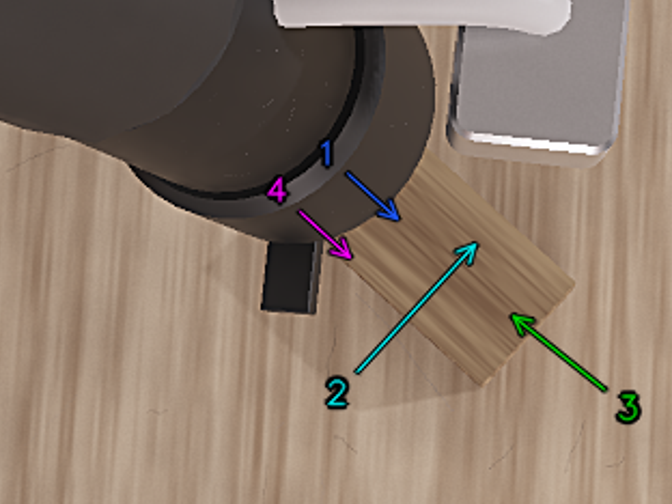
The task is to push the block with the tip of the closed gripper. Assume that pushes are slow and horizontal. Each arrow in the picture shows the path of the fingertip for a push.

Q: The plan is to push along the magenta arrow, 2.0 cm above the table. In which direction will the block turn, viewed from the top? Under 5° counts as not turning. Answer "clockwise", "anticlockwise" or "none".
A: anticlockwise
